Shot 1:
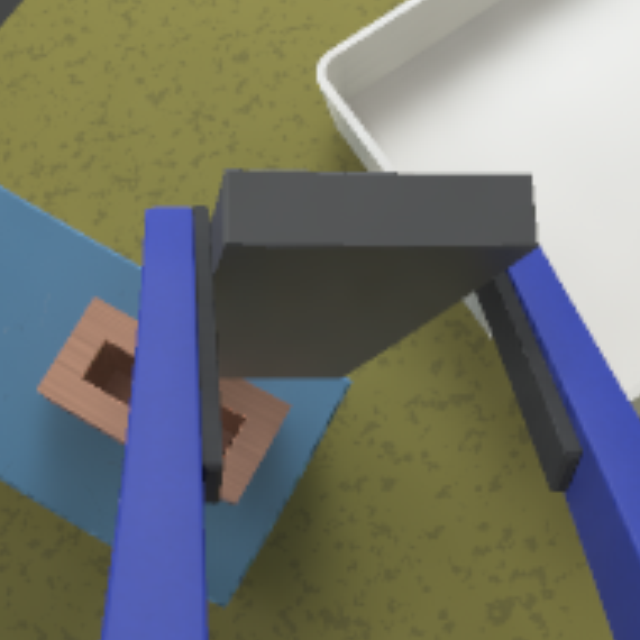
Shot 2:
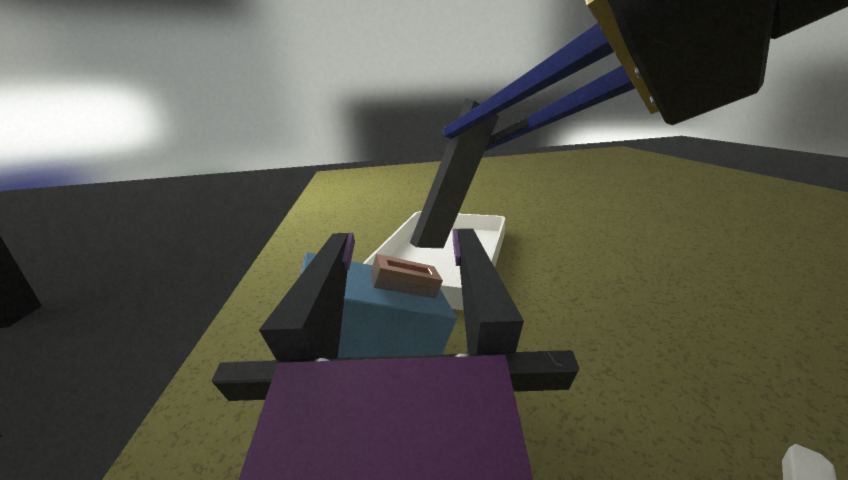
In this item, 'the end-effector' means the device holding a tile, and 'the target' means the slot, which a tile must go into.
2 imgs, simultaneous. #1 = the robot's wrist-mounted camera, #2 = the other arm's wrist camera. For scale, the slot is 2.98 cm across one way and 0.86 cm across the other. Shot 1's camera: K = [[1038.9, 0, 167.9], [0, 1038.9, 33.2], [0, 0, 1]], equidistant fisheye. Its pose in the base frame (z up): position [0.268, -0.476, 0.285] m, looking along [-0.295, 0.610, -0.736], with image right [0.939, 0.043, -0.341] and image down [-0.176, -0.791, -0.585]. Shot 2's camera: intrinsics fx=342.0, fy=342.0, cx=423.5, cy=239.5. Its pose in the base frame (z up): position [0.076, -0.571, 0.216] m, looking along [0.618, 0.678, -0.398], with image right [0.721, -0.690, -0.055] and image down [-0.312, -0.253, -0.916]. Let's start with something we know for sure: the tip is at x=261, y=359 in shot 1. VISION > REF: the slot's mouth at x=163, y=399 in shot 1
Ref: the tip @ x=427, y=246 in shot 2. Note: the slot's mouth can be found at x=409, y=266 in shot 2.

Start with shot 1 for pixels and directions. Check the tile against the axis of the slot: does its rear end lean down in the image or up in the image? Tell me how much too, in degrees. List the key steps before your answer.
Tip at x=261, y=359
50 mm back along its center line: x=305, y=306
If it were straight, that would be at x=292, y=301
The difference has a component of 5.9 px down in the image
At about 7.56 px/mm, that's 5.9 / 7.56 = 0.8 mm
Its rear end leans asin(0.8 / 50) = 1° that way, so its tip points up in the image
Answer: Down, 1 degree

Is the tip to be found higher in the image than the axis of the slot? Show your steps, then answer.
Tip at x=261, y=359, slot at x=163, y=399
Gap along the axis ≈ 12.3 mm
Pushed straight in, it lands at x=255, y=369
Its miss has a component of 29.4 px up in the image
Scale that way ≈ 5.28 px/mm
Offset = 29.4 / 5.28 = 5.6 mm
Answer: Yes

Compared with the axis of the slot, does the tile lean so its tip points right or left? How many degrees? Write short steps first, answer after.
Tip at x=261, y=359
50 mm back along its center line: x=305, y=306
If it were straight, that would be at x=292, y=301
The difference has a component of 12.7 px right
At about 7.73 px/mm, that's 12.7 / 7.73 = 1.6 mm
Its rear end leans asin(1.6 / 50) = 2° that way, so its tip points left
Answer: Left, 2 degrees

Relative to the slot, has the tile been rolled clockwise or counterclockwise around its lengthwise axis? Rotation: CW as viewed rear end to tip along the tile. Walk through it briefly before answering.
Across its tip, its midline runs from x=180, y=357 to x=340, y=359
Matched to the slot, that would run from x=190, y=320 to x=331, y=397
So it's rolled about 28° counterclockwise
Answer: Counterclockwise
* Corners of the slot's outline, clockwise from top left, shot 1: x=105, y=340, x=246, y=418, x=223, y=458, x=82, y=379
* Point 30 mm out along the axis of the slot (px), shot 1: x=162, y=378
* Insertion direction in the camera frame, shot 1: [0.00, 0.45, 0.89]
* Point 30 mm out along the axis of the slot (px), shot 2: x=424, y=224
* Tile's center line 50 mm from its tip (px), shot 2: x=454, y=177
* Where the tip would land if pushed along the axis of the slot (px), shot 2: x=421, y=261

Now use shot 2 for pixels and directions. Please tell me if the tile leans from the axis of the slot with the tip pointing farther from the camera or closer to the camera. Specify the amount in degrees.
Closer, 1 degree

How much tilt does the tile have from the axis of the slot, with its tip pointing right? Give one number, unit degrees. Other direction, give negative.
-2
